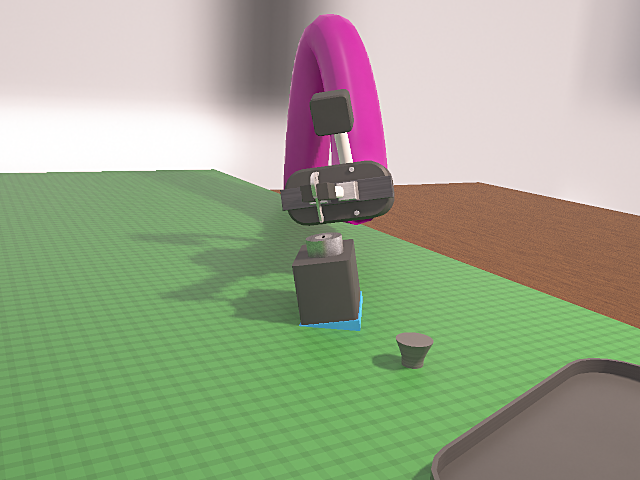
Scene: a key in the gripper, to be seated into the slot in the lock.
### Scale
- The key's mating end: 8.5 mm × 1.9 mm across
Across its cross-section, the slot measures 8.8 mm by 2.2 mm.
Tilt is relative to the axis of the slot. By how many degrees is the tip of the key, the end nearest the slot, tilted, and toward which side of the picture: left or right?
2° to the right
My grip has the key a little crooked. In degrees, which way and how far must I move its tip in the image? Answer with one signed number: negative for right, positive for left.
2°
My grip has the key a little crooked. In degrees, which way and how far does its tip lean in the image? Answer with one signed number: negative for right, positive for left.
-2°
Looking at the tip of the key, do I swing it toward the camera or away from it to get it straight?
Toward
